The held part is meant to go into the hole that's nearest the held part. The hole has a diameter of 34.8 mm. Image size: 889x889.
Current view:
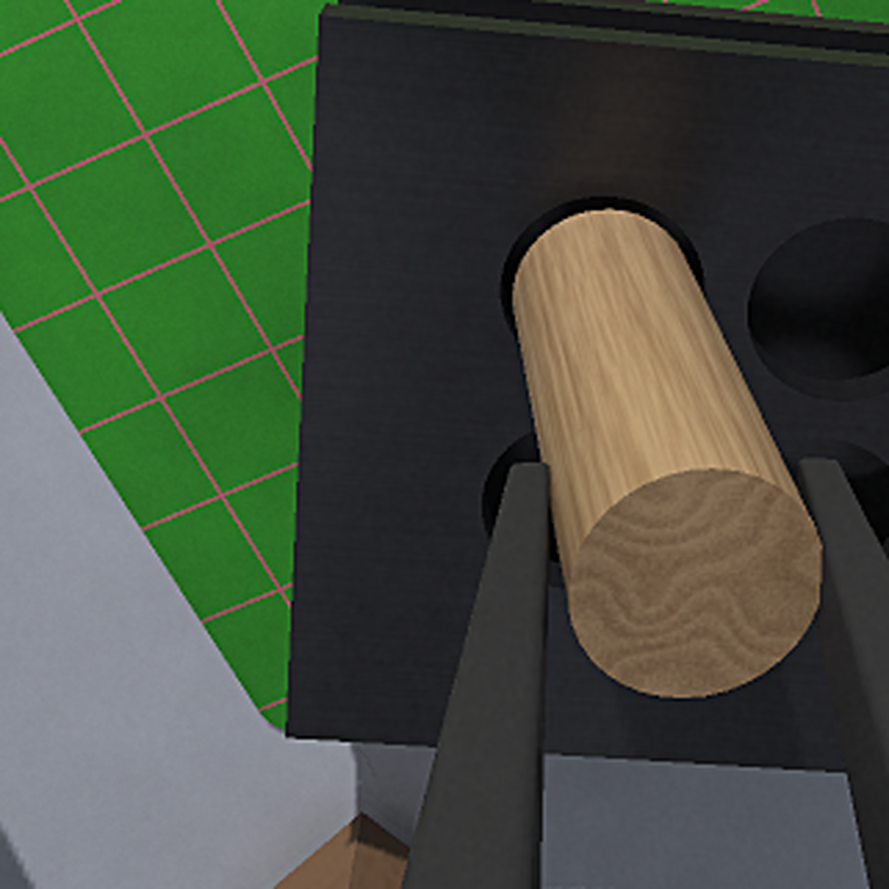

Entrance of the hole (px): [602, 291]
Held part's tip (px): [602, 294]
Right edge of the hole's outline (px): [704, 287]
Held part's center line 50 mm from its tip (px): [653, 449]
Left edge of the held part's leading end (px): [512, 301]
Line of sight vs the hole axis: 26 degrees
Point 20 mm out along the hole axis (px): [604, 348]
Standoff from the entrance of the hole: 5.3 mm
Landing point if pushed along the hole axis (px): [602, 279]
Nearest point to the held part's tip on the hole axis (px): [603, 305]
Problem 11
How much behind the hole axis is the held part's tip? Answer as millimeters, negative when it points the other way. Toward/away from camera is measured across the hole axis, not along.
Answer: -2.1
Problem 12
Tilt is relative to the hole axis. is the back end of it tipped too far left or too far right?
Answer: right
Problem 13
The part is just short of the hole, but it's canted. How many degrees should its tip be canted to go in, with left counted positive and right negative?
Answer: -7°
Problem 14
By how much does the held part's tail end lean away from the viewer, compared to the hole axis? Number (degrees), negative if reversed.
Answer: -2
